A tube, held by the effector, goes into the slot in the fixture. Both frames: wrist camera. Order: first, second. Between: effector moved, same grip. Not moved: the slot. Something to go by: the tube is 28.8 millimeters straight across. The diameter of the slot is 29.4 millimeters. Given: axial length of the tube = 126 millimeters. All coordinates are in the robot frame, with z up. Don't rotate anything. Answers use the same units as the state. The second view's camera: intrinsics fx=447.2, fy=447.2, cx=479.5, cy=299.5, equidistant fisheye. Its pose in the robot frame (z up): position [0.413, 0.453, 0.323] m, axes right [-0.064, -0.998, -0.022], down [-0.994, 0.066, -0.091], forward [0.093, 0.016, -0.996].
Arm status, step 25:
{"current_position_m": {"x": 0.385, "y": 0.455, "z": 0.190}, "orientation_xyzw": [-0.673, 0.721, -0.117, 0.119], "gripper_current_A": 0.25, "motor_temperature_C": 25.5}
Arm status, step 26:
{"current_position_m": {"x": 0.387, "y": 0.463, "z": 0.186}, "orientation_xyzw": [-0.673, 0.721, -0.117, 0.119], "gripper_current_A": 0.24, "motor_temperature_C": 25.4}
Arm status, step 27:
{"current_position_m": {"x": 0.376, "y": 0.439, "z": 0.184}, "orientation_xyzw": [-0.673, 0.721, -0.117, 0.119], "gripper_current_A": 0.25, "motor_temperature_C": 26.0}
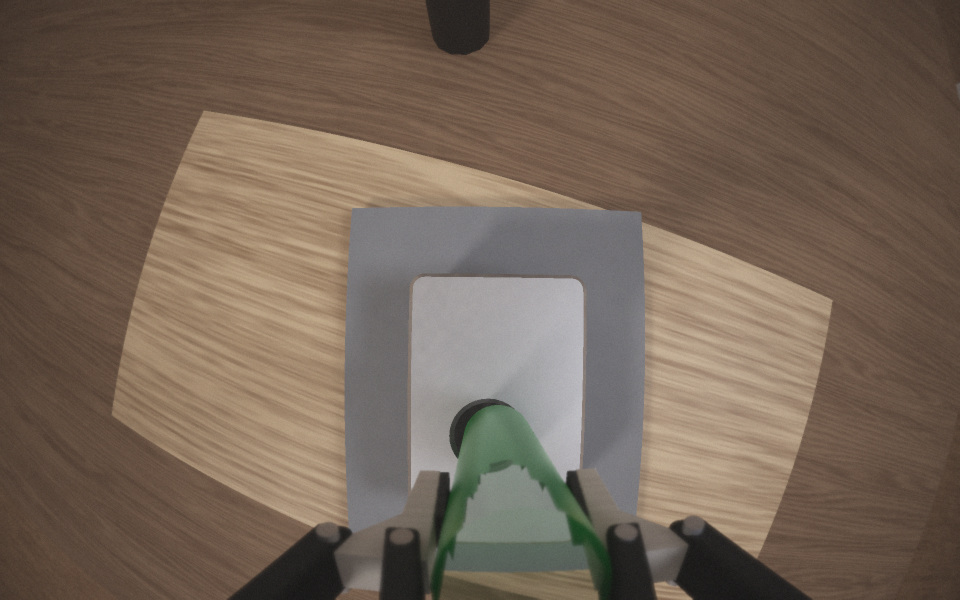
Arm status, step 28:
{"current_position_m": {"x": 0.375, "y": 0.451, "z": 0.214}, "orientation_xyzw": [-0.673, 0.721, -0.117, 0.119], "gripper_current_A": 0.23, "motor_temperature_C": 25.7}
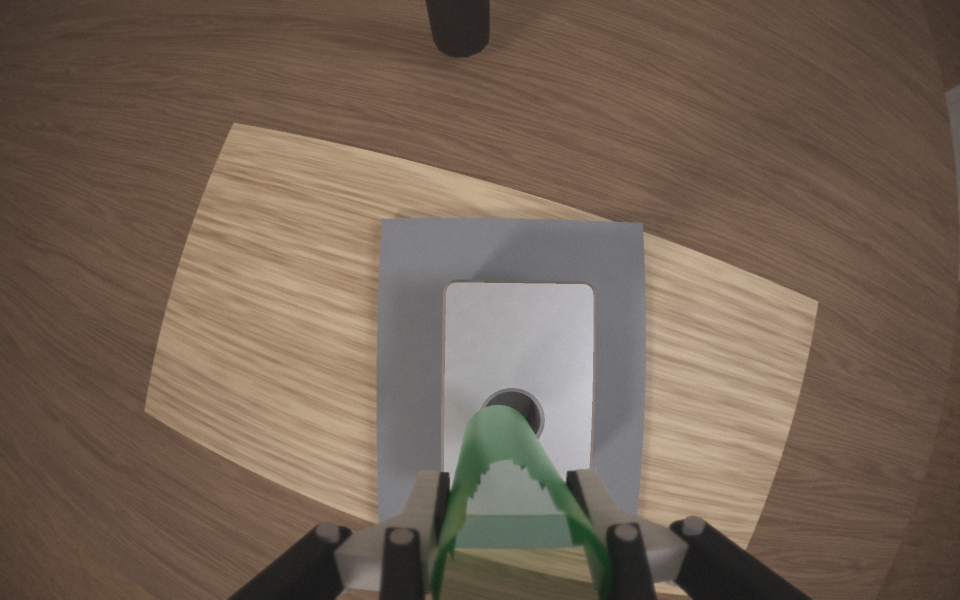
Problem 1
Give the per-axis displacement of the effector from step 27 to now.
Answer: {"x": -0.001, "y": 0.012, "z": 0.030}
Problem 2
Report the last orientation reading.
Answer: [-0.673, 0.721, -0.117, 0.119]
